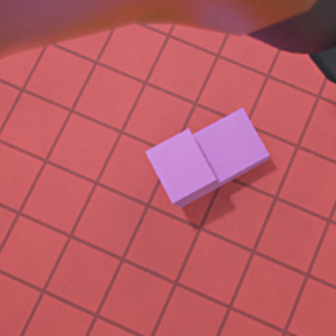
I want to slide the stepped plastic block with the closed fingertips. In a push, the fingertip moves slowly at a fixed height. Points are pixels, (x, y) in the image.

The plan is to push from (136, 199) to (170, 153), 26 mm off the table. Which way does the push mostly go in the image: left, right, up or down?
up

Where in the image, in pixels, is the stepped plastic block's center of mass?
(202, 161)

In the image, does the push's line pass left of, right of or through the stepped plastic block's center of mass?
Left of it

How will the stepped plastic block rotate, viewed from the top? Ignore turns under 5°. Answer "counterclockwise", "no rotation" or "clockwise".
clockwise
